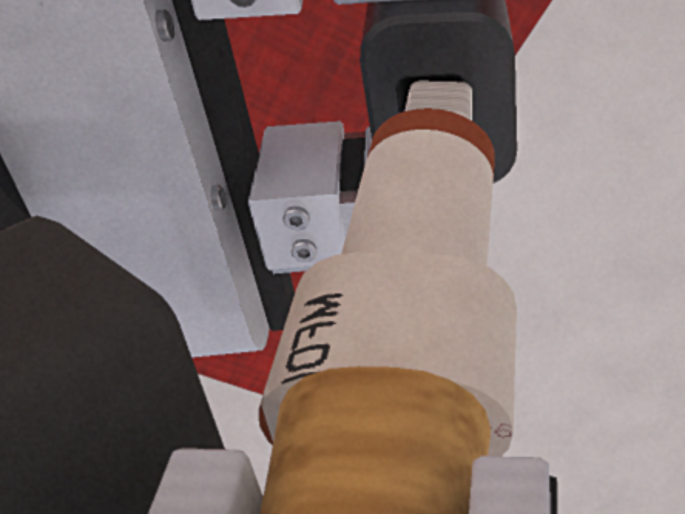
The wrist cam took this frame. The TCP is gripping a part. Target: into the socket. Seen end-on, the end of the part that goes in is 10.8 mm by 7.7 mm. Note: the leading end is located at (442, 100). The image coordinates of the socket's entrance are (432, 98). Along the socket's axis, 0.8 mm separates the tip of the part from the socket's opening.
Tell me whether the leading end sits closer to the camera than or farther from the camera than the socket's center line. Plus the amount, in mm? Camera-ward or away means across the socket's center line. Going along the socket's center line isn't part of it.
Closer, 0.1 mm
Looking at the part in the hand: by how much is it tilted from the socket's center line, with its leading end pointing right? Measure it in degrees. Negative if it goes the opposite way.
6
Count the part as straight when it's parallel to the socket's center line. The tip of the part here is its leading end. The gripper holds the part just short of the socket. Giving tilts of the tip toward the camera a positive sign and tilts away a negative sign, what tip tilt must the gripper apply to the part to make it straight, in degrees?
-4°
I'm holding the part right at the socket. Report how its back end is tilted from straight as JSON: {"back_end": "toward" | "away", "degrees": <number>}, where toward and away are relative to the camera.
{"back_end": "away", "degrees": 4}
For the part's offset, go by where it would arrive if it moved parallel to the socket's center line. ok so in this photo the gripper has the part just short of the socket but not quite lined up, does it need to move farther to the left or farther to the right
farther to the left
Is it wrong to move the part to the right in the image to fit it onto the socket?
Yes
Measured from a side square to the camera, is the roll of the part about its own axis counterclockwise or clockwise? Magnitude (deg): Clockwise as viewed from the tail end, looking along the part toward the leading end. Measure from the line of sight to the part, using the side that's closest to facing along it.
Counterclockwise, 11°
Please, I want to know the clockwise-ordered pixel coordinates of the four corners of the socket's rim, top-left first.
(397, 79), (462, 75), (465, 117), (402, 121)
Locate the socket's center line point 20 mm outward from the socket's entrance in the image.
(432, 157)
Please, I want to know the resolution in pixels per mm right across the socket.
5.7
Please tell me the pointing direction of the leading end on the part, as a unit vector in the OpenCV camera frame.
[0.01, -0.69, 0.73]
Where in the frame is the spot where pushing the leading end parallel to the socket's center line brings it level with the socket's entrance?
(442, 98)
